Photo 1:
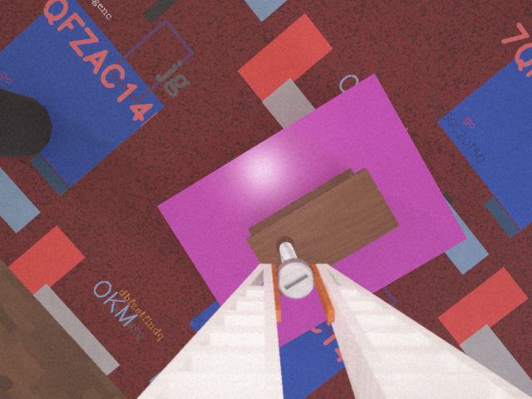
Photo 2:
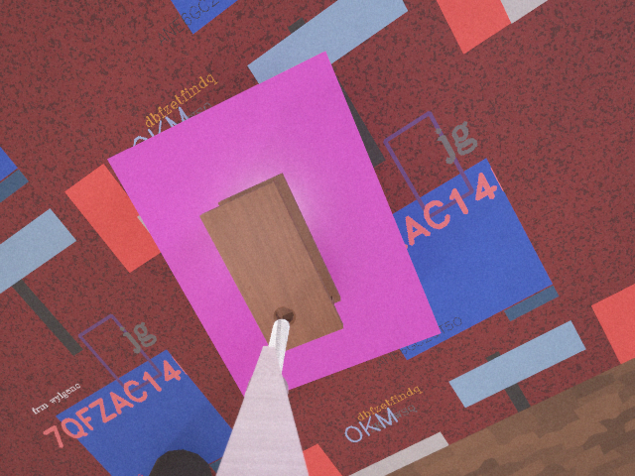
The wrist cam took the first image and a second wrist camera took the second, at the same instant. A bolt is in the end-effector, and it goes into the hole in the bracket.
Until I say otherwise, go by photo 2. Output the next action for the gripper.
It's lined up and straight, so slide it straight in.
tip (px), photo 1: (285, 248)
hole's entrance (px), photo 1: (285, 245)
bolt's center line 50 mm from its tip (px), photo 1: (294, 277)
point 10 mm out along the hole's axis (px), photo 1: (286, 249)
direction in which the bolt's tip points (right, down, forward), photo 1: [0.00, -0.08, 1.00]
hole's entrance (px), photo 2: (284, 316)
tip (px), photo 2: (281, 325)
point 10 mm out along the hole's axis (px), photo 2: (282, 326)
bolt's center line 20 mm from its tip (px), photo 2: (276, 347)
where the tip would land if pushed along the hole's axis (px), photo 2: (283, 316)
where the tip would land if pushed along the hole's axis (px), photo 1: (284, 244)
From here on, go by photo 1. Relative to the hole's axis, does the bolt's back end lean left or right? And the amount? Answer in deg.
0°
